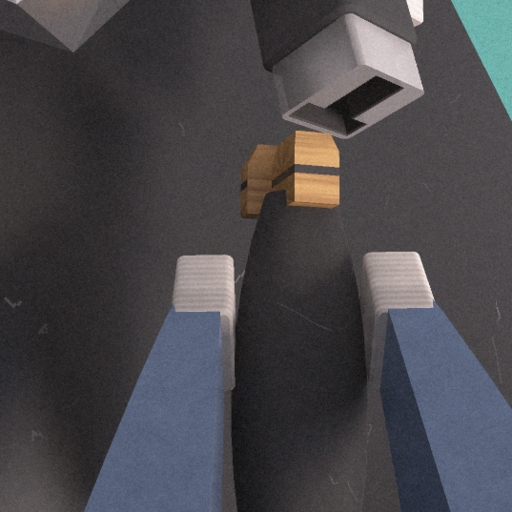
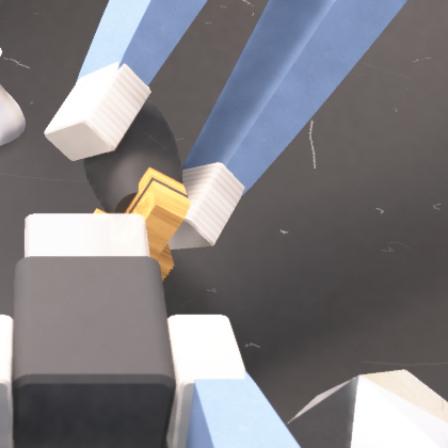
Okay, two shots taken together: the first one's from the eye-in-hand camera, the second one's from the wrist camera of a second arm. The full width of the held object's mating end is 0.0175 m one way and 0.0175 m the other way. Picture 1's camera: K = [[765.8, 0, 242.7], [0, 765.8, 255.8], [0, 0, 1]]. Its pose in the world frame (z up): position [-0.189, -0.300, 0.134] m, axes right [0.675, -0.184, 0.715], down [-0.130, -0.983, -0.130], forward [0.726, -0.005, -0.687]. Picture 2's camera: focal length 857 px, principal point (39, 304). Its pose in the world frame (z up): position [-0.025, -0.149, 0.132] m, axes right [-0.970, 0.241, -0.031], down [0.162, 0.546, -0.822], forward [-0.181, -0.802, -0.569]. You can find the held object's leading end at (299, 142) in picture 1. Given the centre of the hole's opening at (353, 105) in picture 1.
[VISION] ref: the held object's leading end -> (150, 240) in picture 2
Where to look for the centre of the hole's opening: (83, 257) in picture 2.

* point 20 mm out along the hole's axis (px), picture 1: (375, 198)
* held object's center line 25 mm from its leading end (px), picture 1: (299, 278)
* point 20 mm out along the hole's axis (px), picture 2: (79, 187)
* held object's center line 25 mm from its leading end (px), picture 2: (137, 186)
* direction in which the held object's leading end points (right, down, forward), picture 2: [0.00, 0.53, -0.85]
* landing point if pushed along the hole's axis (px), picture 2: (154, 274)
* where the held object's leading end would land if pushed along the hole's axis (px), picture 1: (290, 98)

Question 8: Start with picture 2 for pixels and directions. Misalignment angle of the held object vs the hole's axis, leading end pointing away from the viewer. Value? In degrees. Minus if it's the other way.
-14.9

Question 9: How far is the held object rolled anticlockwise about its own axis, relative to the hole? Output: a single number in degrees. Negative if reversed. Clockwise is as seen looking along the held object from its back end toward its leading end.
28.4

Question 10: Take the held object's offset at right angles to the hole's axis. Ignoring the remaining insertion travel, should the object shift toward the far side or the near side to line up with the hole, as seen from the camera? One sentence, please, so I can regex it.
It should shift toward the near side.

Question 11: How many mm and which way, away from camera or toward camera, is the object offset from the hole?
6 mm away from the camera.

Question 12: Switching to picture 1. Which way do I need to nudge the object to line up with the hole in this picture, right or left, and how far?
Right, 11 mm

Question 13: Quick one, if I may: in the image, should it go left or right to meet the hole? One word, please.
right
